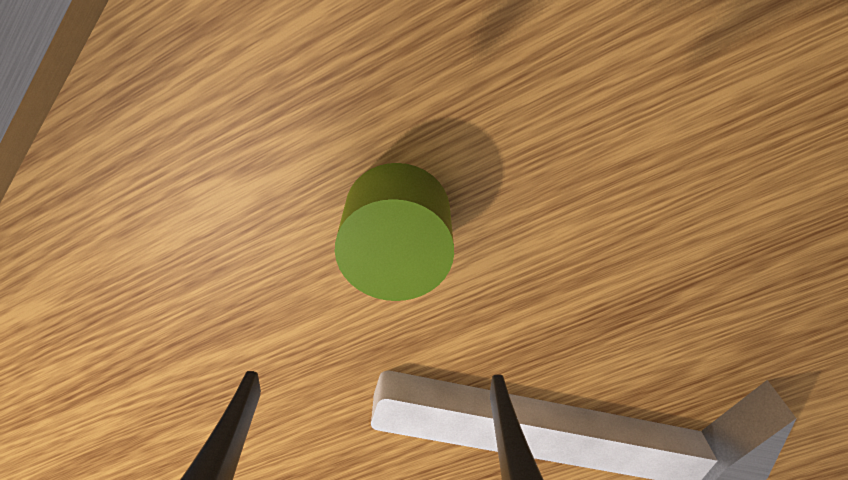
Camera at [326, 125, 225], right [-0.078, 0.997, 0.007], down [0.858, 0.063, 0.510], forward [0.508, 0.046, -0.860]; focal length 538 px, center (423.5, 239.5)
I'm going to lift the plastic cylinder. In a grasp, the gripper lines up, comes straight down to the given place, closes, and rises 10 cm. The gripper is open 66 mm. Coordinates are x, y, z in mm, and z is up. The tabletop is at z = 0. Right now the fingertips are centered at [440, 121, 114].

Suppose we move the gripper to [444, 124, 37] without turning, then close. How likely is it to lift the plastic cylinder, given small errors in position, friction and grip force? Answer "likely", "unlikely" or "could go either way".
could go either way
